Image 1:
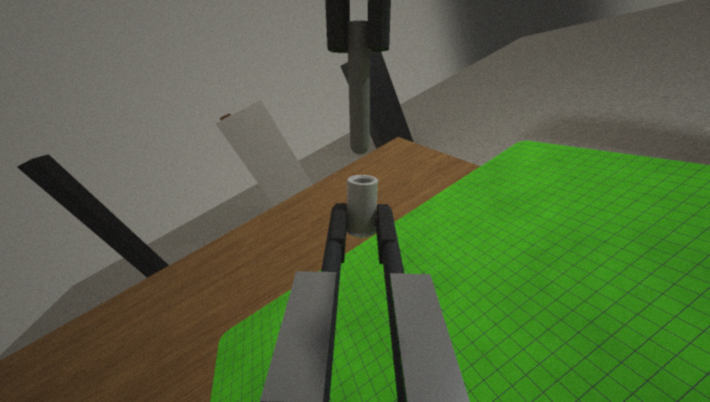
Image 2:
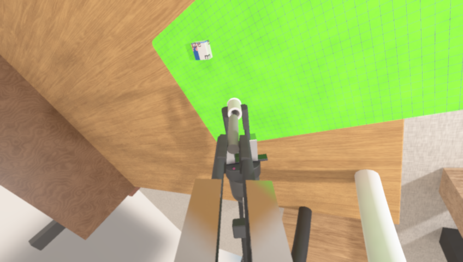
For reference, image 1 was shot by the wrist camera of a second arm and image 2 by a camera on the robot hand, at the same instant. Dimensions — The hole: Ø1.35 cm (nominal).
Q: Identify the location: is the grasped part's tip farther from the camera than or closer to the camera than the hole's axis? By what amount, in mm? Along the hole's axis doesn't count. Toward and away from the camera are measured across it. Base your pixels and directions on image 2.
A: 3.7 mm closer

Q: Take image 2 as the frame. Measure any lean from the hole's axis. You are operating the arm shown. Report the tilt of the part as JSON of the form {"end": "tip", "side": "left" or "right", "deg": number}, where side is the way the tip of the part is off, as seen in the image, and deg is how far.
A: {"end": "tip", "side": "right", "deg": 2}

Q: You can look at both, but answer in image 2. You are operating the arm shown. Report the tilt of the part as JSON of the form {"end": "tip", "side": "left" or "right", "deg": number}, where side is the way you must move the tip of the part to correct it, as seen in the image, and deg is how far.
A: {"end": "tip", "side": "left", "deg": 2}

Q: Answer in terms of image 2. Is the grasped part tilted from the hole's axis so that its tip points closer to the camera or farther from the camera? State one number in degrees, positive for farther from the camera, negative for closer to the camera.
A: -1
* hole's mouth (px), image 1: (362, 179)
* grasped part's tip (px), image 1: (359, 154)
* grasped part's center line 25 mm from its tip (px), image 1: (359, 115)
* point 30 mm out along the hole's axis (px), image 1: (363, 135)
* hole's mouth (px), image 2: (234, 114)
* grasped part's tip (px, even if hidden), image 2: (233, 116)
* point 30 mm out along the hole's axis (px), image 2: (235, 123)
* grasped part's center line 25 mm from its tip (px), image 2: (233, 125)
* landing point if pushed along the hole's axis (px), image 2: (233, 112)
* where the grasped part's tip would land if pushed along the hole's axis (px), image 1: (359, 177)

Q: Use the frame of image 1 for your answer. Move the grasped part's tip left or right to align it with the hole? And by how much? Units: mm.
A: 2.3 mm right

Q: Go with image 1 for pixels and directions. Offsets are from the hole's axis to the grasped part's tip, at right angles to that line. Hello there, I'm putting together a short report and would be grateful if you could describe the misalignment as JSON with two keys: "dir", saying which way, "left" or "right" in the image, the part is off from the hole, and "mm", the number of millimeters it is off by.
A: {"dir": "left", "mm": 2.3}

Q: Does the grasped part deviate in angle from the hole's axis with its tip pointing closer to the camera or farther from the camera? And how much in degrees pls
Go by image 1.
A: 1 deg farther

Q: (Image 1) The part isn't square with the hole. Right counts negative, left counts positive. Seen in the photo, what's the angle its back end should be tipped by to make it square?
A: -2°
